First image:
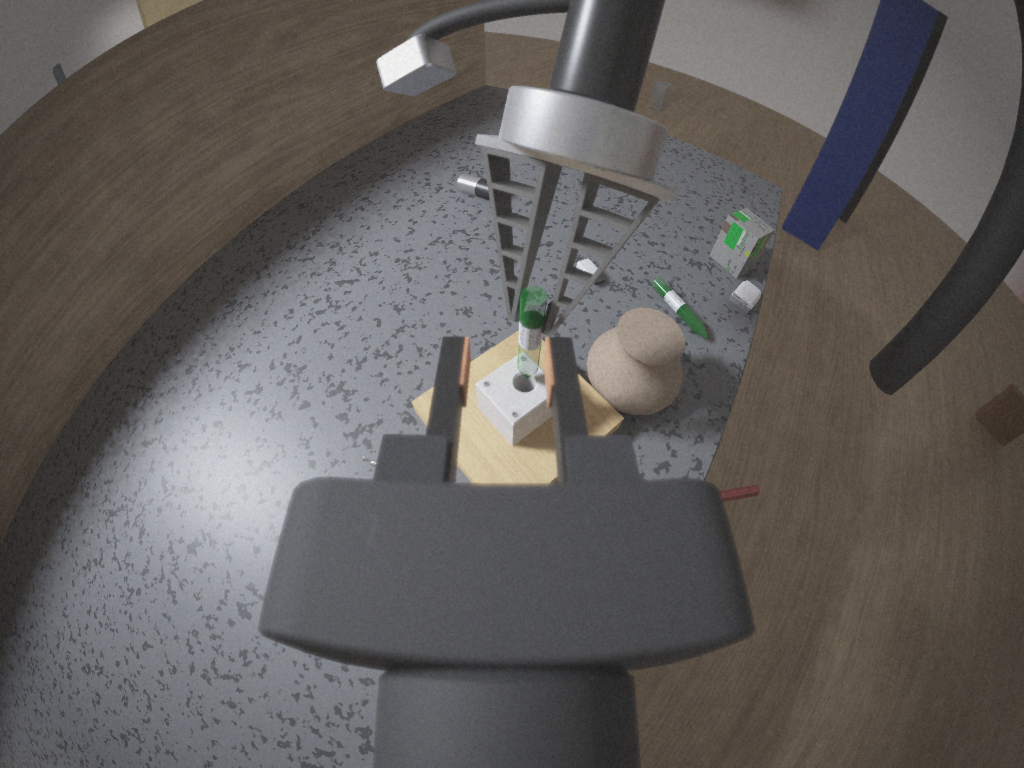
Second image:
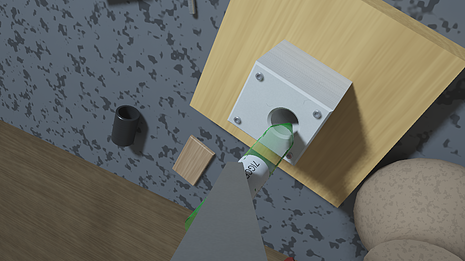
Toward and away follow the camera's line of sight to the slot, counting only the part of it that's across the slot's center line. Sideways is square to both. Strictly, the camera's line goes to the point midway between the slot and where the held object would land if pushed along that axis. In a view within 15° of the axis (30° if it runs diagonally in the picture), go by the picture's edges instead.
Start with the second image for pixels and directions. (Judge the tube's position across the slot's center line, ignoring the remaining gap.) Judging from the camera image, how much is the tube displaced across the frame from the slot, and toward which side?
3 mm toward the right

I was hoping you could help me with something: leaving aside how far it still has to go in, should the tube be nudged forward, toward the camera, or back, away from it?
back

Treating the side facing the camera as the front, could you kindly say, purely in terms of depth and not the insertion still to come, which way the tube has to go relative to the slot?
Toward the back
